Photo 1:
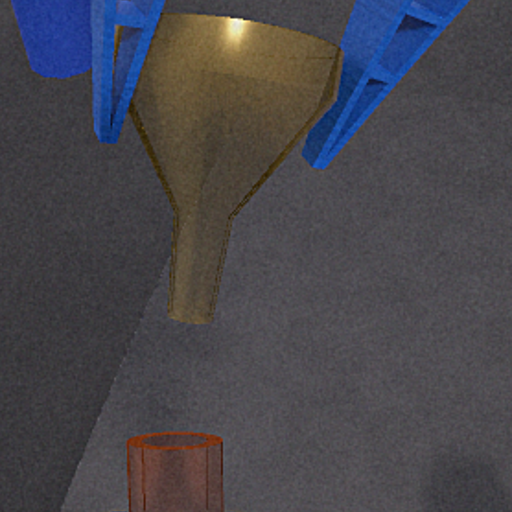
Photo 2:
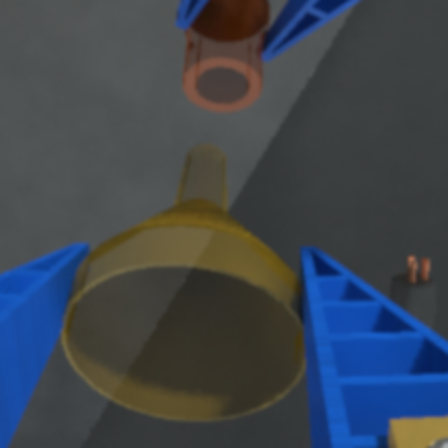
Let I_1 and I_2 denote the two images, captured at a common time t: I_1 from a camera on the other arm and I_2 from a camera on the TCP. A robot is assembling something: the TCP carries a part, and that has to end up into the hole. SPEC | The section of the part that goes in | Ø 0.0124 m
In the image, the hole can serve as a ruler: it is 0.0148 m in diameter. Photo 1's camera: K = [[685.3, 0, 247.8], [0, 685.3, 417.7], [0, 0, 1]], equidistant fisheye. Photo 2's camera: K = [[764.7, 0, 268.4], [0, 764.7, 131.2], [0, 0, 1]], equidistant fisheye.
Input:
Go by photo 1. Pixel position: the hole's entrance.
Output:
(174, 440)
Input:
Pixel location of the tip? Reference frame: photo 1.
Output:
(190, 317)
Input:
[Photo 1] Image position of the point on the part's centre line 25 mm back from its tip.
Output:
(205, 203)
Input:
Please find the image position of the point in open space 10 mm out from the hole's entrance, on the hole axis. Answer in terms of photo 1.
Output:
(174, 395)
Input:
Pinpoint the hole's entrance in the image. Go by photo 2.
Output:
(222, 86)
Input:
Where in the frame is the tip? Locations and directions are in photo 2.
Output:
(206, 160)
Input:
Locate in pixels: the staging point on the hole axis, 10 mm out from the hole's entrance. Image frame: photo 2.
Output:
(220, 113)
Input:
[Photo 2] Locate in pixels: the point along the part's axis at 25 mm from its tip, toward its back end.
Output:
(198, 227)
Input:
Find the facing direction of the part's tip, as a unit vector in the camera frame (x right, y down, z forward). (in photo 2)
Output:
[0.01, -0.56, 0.83]
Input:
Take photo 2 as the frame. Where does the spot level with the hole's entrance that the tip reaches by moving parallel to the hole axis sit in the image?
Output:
(211, 79)
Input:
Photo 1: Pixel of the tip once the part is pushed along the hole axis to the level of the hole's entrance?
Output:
(191, 441)
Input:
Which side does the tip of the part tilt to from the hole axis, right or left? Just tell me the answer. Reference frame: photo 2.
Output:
Right
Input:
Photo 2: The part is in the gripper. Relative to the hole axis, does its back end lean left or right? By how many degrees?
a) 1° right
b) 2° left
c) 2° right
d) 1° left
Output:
b
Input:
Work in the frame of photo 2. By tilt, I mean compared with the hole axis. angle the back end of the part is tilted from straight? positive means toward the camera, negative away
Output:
+16°
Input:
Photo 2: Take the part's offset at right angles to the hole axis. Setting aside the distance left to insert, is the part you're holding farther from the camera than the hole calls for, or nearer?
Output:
Nearer
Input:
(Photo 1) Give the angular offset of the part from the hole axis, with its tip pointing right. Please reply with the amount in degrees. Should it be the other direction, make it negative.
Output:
-7
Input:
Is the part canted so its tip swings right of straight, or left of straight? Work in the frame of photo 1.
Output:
Left
